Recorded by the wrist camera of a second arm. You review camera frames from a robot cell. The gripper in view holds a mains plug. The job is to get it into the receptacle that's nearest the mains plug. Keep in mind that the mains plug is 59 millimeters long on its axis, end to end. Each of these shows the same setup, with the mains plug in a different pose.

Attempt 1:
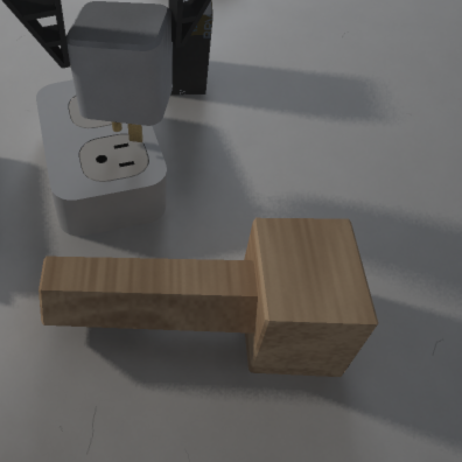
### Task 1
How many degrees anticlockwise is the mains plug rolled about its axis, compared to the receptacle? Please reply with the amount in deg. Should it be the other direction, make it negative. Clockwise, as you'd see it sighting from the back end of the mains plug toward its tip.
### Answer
-27

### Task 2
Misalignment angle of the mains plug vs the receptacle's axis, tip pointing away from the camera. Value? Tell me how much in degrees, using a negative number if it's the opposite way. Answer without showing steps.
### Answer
1
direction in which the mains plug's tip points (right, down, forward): [0.13, 0.61, 0.78]

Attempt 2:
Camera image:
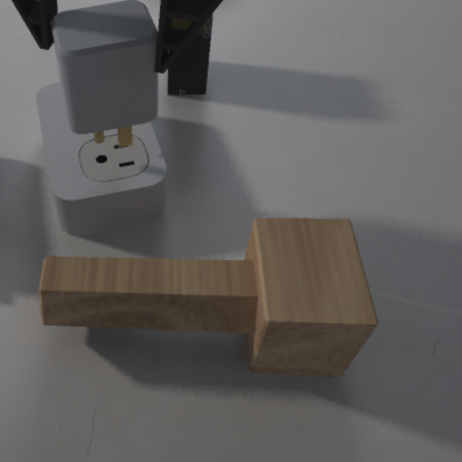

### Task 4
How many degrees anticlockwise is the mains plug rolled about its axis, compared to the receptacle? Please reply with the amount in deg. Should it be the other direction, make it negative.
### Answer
0

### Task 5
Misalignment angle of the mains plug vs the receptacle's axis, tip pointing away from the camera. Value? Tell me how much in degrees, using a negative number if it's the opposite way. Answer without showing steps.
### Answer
0
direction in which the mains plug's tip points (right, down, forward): [0.09, 0.63, 0.77]

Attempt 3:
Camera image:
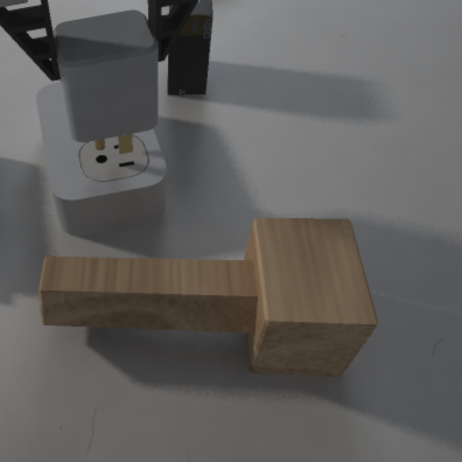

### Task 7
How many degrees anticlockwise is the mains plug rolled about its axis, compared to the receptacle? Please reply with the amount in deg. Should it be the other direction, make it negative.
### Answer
0

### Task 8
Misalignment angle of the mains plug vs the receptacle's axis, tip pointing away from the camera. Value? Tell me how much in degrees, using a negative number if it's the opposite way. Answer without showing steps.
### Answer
0
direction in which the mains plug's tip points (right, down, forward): [0.09, 0.62, 0.78]

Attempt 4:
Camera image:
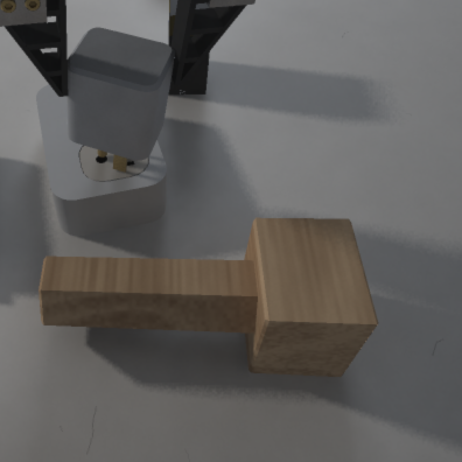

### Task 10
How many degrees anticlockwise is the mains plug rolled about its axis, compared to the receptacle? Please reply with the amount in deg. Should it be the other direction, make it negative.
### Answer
-31

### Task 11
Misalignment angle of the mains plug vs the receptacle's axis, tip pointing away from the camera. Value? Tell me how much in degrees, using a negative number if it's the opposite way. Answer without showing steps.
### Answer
3
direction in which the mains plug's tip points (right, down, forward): [-0.01, 0.59, 0.81]
